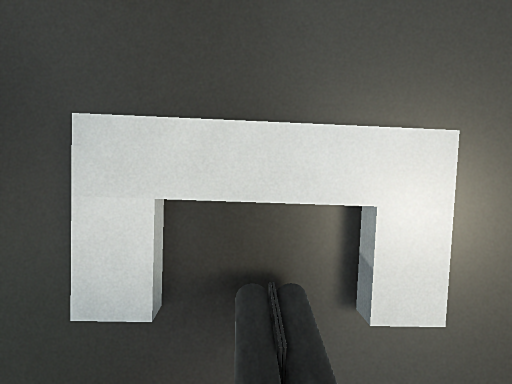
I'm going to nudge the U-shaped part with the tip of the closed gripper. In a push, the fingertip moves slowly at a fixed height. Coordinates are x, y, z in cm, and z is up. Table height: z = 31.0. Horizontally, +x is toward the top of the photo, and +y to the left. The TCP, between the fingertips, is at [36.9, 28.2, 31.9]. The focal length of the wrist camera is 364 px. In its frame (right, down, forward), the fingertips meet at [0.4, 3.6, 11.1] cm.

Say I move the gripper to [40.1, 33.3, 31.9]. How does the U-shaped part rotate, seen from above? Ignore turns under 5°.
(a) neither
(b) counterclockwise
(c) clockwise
c

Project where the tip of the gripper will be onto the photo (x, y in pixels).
[94, 205]

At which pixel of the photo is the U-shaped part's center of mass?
[265, 200]
